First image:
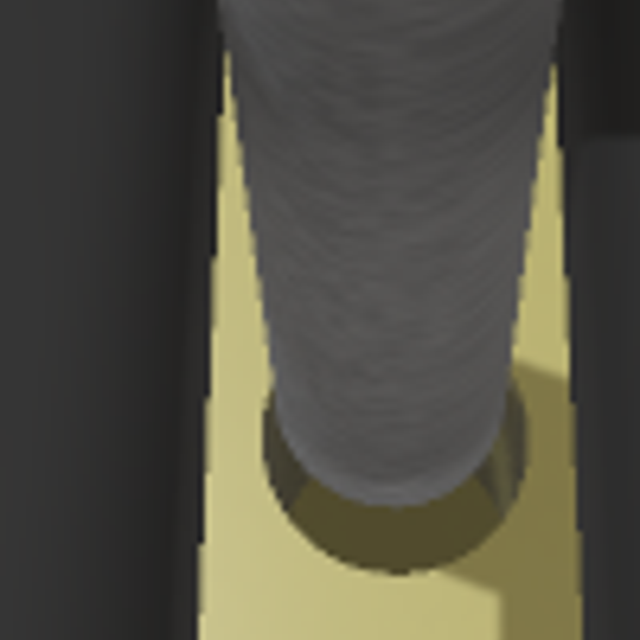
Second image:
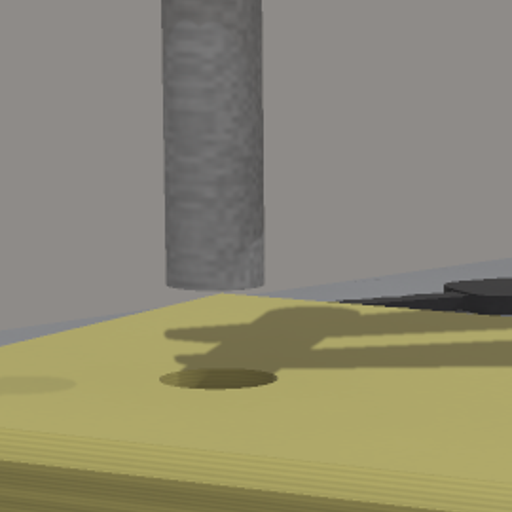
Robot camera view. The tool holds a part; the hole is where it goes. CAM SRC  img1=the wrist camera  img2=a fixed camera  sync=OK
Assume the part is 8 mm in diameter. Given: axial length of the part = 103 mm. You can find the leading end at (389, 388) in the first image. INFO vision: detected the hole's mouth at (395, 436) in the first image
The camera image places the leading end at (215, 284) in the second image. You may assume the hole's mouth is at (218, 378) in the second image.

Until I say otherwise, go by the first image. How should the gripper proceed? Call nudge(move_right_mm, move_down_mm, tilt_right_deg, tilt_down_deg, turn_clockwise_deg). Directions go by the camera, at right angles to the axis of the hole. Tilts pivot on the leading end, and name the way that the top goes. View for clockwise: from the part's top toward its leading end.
nudge(0.2, 0.2, 0, 0, 0)
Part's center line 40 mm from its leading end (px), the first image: (389, 71)
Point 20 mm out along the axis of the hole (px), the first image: (395, 318)
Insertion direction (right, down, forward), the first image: [0.05, 0.43, 0.90]
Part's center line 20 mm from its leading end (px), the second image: (212, 38)
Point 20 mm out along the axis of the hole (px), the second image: (215, 136)
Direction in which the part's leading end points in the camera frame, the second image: [-0.02, 0.98, 0.19]
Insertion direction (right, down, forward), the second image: [-0.02, 0.98, 0.19]
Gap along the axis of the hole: 7.9 mm
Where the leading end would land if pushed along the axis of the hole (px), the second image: (216, 379)
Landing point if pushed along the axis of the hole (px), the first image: (390, 431)
